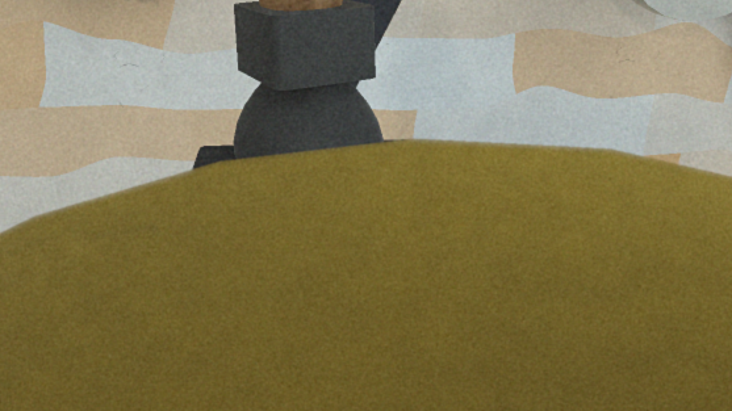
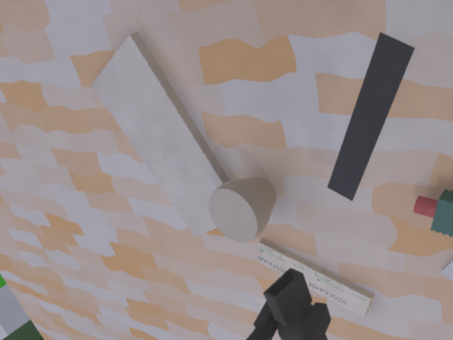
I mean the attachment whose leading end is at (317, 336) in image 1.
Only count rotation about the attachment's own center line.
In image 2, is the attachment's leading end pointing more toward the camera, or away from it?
toward
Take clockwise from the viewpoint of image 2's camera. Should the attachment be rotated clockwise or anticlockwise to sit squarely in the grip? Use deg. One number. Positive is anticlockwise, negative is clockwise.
20
